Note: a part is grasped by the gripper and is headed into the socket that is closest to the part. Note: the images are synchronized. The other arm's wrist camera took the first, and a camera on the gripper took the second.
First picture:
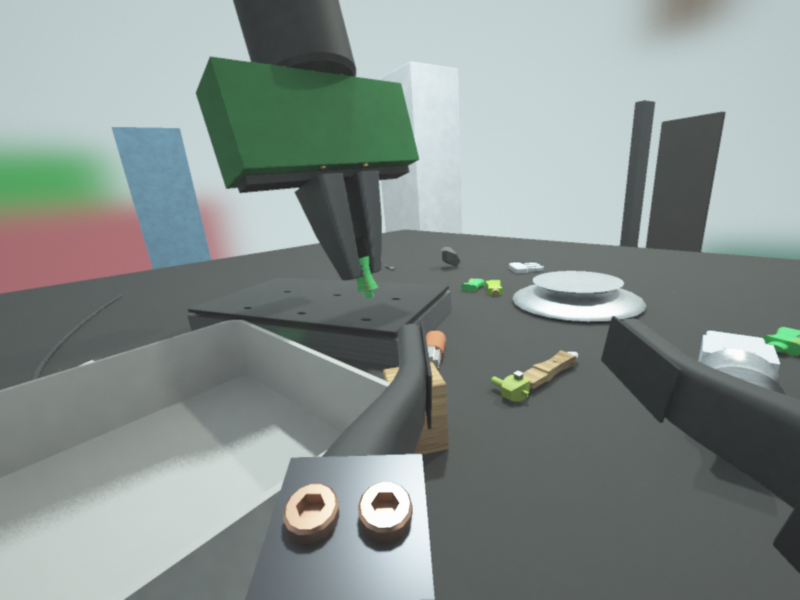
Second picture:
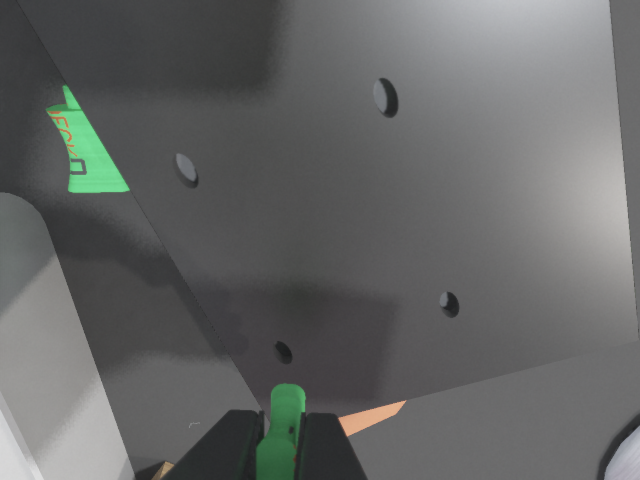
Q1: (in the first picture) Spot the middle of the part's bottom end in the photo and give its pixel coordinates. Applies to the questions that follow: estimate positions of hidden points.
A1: (370, 297)
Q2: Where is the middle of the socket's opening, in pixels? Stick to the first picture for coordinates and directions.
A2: (366, 319)
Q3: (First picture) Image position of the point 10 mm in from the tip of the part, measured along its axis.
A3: (366, 284)
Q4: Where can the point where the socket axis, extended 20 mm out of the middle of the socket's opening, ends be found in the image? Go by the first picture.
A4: (363, 293)
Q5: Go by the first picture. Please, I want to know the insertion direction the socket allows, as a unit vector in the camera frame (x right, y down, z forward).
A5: [0.08, 0.95, 0.30]
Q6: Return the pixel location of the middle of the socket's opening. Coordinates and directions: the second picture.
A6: (282, 352)
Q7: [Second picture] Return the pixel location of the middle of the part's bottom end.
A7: (289, 405)
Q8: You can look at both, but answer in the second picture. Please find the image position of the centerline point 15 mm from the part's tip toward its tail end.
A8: (283, 438)
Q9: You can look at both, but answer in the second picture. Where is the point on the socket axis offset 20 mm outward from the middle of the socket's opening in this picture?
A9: (276, 404)
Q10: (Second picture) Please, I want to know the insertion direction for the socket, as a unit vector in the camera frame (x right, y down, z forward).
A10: [0.00, -0.47, 0.88]
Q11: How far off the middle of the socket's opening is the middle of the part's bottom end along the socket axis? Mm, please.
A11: 17 mm
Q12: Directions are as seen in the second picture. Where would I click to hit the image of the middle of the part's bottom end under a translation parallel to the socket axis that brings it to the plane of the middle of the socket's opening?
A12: (293, 361)
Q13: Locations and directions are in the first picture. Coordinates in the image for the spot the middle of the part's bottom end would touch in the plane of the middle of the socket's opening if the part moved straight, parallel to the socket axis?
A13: (372, 319)
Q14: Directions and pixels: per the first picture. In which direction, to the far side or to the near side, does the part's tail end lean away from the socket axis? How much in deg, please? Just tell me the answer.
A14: 11.8° to the far side
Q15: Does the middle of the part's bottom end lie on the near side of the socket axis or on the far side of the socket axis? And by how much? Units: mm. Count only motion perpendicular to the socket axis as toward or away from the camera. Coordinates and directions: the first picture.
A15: 1 mm to the near side
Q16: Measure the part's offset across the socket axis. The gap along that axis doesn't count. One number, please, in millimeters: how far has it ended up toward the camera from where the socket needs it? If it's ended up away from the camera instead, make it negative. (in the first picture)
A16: +1 mm
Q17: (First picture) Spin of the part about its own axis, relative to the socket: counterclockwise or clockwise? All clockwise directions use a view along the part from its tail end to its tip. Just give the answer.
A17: clockwise
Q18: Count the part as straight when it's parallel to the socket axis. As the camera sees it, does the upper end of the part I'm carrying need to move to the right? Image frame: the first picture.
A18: Yes
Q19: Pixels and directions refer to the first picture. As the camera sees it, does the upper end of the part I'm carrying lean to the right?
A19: No
